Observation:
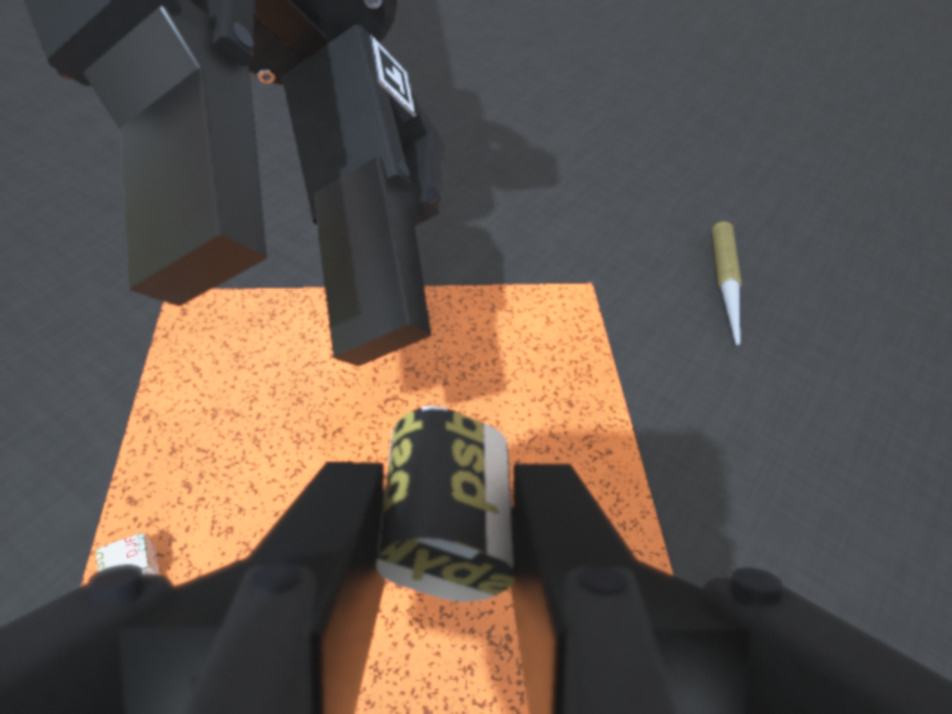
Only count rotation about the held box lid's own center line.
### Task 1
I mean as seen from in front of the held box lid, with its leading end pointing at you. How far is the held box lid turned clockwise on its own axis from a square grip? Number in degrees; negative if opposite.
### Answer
-32
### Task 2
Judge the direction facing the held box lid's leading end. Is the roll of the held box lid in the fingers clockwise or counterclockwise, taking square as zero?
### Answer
Counterclockwise
